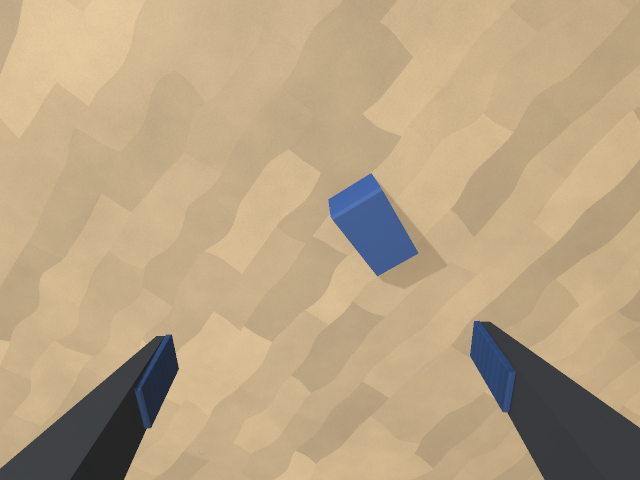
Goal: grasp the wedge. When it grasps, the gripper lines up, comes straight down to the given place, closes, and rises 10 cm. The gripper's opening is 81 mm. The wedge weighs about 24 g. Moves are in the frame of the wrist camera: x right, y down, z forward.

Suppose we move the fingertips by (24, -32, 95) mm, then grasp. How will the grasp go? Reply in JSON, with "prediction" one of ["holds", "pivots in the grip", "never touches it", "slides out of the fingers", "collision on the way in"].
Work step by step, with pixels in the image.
Open fingertips: (289, 236) and (447, 229)
Their height above the table: 22 mm
Way in: clear.
The fingers overlap it by 6 mm from their tips.
They meet a corner or a slope.
That's too steep for friction to hold.
Answer: {"prediction": "slides out of the fingers"}

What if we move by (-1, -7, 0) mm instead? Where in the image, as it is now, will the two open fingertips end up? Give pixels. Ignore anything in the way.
(173, 326) and (468, 313)

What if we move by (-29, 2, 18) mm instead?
(106, 341) and (358, 330)
